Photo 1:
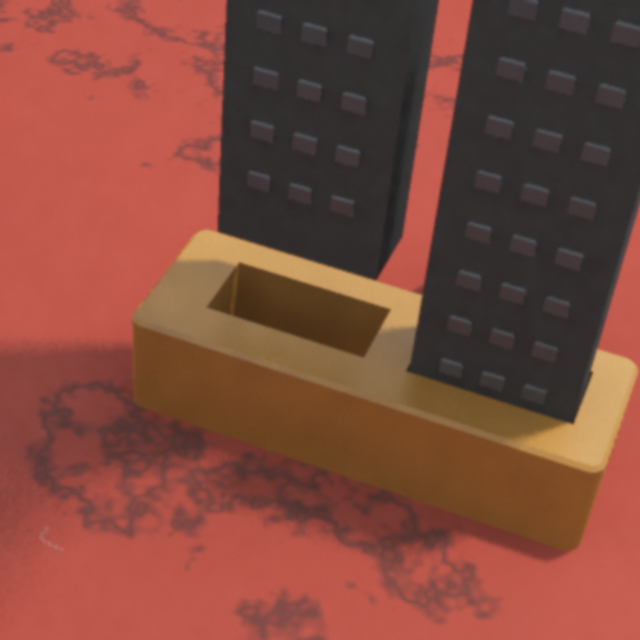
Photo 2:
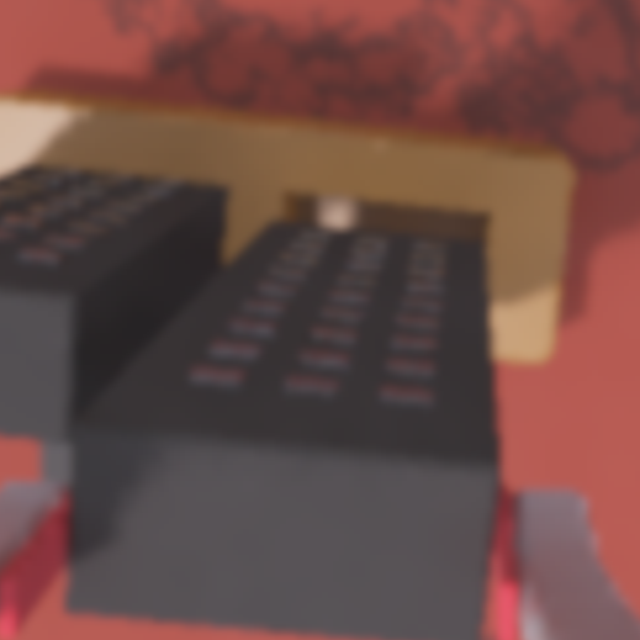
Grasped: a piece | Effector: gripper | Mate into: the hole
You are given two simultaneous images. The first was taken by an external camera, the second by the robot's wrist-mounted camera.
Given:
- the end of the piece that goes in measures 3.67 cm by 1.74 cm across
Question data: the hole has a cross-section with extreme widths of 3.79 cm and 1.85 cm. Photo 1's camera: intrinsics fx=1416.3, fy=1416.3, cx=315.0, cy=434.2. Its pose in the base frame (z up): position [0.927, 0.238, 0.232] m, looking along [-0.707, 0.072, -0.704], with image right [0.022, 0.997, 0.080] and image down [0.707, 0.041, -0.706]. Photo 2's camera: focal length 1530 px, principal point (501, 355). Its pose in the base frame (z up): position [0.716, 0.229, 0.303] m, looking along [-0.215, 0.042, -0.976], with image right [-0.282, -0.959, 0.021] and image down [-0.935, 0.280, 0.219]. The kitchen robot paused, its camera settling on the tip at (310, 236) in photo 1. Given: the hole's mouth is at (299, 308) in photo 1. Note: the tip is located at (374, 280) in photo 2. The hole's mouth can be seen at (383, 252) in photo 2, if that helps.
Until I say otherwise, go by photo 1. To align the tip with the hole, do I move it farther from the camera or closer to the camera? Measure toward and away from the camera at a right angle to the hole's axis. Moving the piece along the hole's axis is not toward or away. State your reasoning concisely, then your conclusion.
Tip at (310, 236), hole at (299, 308)
Gap along the axis ≈ 18.9 mm
Pushed straight in, it lands at (303, 303)
Its miss has a component of 5.1 px farther from the camera
Scale that way ≈ 2.83 px/mm
Offset = 5.1 / 2.83 = 1.8 mm
Answer: closer
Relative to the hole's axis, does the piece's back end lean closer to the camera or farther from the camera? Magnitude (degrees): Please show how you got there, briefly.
If it were straight, the piece would be seen about 53° from end-on
It's seen about 53° from end-on
Its back end leans 53 - 53 = 0°
Answer: 0 degrees
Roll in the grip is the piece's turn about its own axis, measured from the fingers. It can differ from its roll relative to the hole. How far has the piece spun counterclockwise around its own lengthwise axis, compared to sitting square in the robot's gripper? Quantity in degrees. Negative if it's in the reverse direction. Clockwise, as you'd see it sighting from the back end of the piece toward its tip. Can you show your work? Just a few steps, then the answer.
Across its tip, its midline runs from (235, 214) to (386, 259)
Square in the fingers, that would run from (233, 217) to (388, 255)
So it's rolled about 5° clockwise
Answer: -5
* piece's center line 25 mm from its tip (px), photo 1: (319, 138)
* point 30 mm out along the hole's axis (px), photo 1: (309, 199)
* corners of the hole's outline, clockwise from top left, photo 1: (239, 261), (391, 309), (363, 357), (206, 307)
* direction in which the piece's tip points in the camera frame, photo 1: [-0.08, 0.71, 0.70]
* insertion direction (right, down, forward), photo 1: [-0.08, 0.71, 0.70]
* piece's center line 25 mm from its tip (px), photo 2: (364, 307)
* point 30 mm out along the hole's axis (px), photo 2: (373, 280)
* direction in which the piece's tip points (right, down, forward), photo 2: [-0.02, -0.22, 0.98]
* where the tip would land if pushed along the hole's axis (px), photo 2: (380, 262)
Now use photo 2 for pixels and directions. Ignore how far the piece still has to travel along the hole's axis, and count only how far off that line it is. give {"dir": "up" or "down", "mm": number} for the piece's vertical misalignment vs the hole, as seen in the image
{"dir": "down", "mm": 1.9}
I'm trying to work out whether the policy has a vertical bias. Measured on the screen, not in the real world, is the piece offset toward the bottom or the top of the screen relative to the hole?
Bottom
